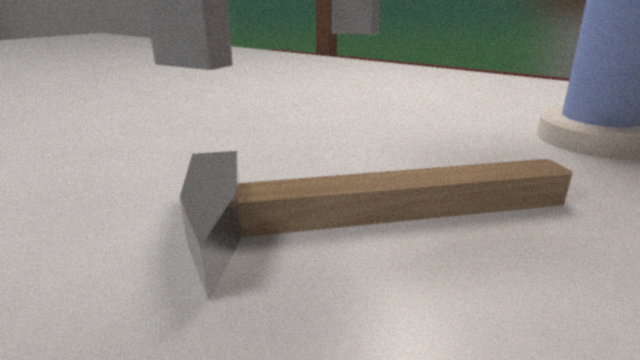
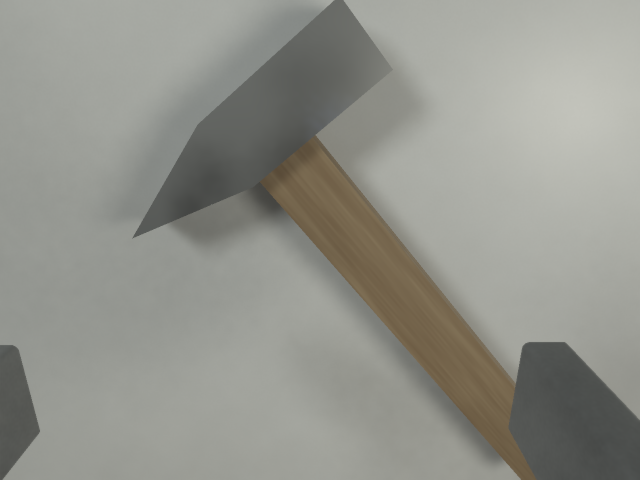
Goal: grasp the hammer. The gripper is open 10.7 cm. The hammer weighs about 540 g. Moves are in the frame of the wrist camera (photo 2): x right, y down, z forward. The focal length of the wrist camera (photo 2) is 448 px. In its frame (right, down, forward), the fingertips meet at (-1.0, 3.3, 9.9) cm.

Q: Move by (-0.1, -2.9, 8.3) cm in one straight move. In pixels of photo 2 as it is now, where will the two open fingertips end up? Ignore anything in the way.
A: (161, 249) and (424, 248)

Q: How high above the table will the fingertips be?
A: 0.9 cm

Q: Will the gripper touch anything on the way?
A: Yes
